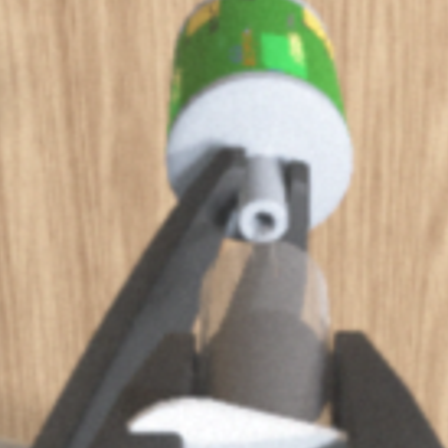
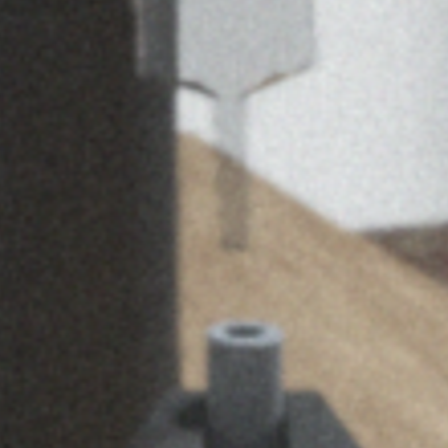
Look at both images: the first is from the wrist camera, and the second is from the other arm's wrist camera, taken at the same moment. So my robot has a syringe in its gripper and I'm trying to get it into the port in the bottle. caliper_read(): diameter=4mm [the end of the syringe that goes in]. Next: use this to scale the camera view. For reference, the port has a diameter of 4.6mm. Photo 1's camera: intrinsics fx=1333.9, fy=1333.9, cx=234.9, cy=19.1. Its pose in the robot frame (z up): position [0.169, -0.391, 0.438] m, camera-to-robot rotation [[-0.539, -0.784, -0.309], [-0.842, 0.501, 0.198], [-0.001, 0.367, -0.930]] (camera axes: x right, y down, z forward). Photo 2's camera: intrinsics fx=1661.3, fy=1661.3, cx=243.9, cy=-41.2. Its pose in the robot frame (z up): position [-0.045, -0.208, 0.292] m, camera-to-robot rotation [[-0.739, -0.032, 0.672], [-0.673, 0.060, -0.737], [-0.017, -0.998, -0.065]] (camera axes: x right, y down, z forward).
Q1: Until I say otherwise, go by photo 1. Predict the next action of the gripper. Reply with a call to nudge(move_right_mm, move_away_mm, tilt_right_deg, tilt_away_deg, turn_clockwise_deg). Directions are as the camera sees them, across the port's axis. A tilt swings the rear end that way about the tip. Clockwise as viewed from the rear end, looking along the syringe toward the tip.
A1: nudge(0.0, 2.8, 1, 3, 0)
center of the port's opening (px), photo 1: (262, 223)
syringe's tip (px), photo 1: (263, 234)
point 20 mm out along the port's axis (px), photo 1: (267, 290)
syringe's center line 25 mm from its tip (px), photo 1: (264, 316)
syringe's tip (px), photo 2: (235, 248)
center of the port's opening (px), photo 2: (244, 331)
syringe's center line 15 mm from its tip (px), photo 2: (229, 106)
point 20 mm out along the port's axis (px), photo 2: (244, 141)
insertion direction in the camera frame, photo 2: [0.00, 1.00, 0.07]
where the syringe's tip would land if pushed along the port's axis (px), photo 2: (235, 324)
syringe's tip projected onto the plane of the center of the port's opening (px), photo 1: (261, 208)
